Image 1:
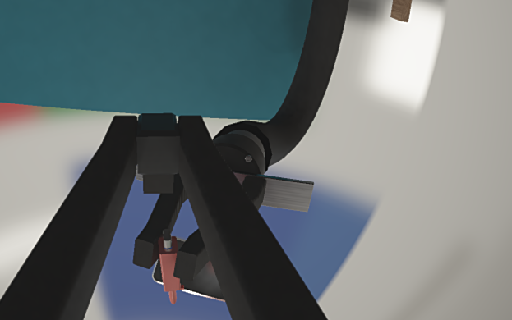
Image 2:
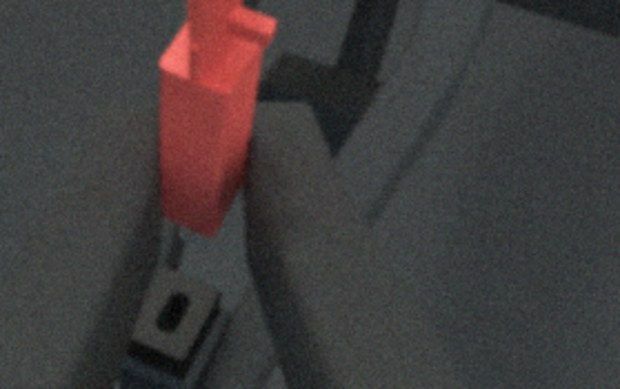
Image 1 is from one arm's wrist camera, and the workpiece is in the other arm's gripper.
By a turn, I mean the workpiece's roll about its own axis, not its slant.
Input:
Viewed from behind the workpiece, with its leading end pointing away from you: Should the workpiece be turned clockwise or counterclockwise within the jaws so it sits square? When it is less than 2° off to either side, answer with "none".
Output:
counterclockwise

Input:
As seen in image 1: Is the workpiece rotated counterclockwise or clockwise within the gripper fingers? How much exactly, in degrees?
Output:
counterclockwise, 25.9°

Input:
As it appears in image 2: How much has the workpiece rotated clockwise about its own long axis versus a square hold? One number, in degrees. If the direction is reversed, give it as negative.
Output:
25.9
